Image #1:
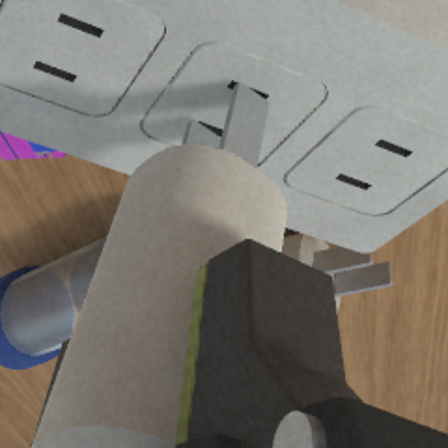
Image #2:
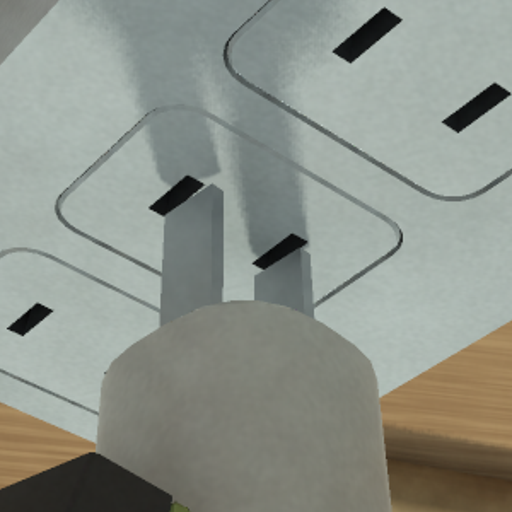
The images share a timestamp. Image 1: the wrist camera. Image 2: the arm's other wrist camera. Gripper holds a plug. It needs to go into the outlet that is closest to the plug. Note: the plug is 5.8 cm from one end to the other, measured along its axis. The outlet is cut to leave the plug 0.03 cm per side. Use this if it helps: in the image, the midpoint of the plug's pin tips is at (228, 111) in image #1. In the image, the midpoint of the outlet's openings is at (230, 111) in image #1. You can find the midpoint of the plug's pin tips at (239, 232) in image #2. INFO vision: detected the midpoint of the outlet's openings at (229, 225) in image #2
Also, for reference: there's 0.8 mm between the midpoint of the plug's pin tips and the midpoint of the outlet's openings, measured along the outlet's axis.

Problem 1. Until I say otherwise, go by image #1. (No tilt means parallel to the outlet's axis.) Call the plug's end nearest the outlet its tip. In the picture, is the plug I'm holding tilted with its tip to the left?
No

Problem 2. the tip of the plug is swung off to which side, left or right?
right

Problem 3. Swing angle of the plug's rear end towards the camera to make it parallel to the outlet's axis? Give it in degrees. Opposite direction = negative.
-7

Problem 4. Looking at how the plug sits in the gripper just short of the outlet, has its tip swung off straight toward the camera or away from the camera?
Its tip has swung 7° away from the camera.

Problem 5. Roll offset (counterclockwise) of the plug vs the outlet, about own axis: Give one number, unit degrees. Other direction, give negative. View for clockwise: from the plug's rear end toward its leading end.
-11

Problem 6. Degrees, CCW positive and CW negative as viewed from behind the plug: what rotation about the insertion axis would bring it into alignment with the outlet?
11°

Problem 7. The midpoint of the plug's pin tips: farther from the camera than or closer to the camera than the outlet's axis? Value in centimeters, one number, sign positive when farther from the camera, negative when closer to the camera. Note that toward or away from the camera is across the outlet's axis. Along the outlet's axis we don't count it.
-0.10

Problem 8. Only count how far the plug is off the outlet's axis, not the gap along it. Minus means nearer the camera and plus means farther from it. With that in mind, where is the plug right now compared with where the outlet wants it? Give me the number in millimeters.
-1.0 mm
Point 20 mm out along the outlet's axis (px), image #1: (218, 218)
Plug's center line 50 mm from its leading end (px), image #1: (150, 422)
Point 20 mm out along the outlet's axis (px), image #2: (198, 403)
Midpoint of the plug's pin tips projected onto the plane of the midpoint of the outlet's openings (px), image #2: (240, 225)
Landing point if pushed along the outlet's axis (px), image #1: (228, 107)
